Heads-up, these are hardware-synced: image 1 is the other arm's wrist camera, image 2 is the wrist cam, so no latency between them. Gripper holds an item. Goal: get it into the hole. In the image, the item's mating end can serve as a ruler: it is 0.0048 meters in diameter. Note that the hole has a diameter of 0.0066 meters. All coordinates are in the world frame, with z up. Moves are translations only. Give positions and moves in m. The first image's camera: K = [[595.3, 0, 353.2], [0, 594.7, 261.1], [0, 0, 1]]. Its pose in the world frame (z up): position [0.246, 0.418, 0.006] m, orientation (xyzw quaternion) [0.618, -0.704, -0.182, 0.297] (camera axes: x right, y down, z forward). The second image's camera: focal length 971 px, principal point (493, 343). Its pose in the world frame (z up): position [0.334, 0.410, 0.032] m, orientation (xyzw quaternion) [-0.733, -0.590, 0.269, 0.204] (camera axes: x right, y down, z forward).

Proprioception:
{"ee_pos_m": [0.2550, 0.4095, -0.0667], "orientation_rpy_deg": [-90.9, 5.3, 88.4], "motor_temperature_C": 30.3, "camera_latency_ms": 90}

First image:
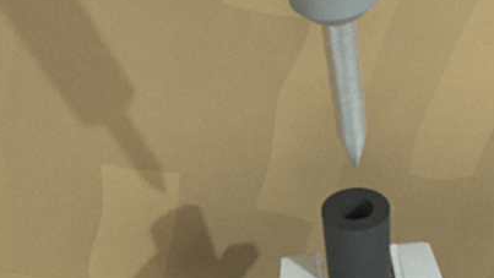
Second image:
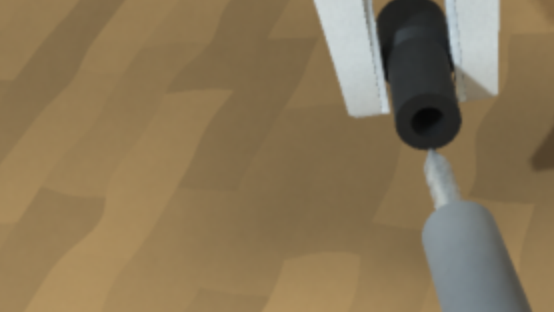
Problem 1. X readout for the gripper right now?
0.2550

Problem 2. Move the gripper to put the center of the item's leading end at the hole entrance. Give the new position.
[0.2454, 0.4099, -0.0679]
